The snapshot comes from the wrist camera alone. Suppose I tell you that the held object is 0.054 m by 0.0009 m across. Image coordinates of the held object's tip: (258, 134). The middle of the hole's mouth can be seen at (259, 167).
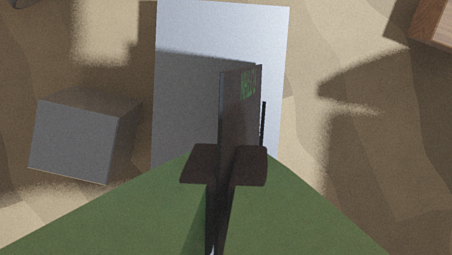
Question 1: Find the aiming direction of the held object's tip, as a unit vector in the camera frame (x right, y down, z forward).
[0.10, -0.08, 0.99]

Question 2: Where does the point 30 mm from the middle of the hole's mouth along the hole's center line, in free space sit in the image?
(258, 194)

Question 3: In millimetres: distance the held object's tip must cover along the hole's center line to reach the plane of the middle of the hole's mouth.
8.3 mm

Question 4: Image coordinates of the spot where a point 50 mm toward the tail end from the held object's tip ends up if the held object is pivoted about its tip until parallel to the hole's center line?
(256, 177)

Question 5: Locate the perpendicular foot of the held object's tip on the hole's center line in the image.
(258, 174)

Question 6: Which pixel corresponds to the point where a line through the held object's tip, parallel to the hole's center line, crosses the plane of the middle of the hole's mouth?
(258, 129)

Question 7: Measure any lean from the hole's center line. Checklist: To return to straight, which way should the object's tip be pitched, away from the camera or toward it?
The tip should be pitched 4° toward the camera.

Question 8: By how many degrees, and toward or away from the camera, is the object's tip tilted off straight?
4 degrees, away from the camera.

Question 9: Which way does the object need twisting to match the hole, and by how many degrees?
Clockwise, 2°

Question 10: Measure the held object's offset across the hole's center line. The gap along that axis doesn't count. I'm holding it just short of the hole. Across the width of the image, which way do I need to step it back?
To the right.

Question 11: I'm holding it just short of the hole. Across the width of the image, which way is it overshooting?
To the left.

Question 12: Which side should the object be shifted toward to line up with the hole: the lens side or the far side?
the far side

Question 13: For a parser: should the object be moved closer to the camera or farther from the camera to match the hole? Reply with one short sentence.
It should be moved farther from the camera.

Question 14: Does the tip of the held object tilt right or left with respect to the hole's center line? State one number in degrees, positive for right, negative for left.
5

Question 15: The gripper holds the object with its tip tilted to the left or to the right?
The tip is tilted to the right.

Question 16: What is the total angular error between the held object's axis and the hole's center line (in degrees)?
7 deg

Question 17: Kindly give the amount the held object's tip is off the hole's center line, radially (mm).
15.7 mm
